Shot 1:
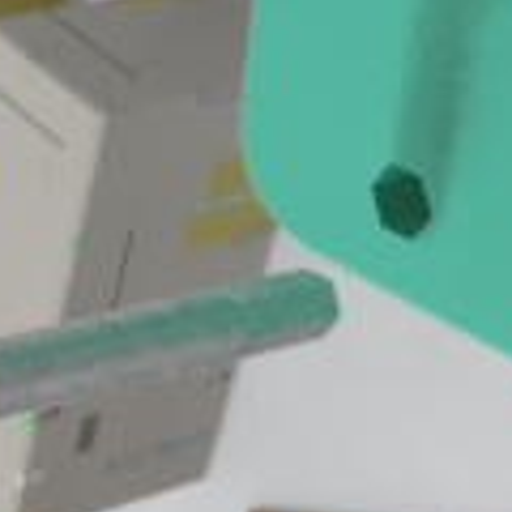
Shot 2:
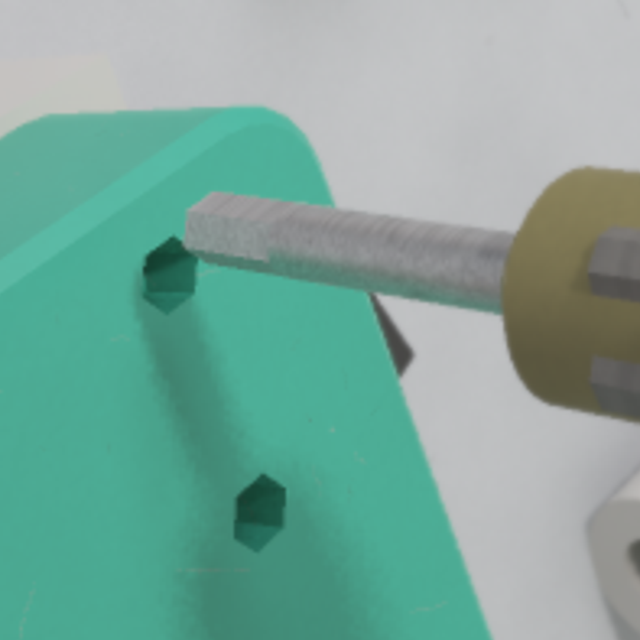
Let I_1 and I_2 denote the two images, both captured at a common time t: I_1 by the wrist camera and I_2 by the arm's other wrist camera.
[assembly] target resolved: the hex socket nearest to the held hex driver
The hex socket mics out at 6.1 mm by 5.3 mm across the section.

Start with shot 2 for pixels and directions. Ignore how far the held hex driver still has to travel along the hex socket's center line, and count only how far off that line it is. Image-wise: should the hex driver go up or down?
Down
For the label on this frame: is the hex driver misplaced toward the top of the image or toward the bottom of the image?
Top
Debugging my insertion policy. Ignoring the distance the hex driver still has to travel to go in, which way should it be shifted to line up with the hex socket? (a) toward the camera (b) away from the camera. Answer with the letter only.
b
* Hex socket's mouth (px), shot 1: [401, 202]
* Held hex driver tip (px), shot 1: [317, 302]
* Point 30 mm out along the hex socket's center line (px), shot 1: [80, 290]
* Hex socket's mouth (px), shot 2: [170, 275]
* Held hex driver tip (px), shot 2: [206, 226]
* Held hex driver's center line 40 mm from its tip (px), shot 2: [614, 290]
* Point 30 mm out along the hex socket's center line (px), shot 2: [442, 284]
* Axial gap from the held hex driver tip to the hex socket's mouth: 9 mm
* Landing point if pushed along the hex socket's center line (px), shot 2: [131, 225]
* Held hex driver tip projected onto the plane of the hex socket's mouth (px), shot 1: [408, 275]
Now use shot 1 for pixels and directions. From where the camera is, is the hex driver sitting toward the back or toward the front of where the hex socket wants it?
back
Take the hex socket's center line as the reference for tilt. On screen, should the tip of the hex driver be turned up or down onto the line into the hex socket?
up
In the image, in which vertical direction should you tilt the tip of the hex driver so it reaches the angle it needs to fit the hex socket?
Up
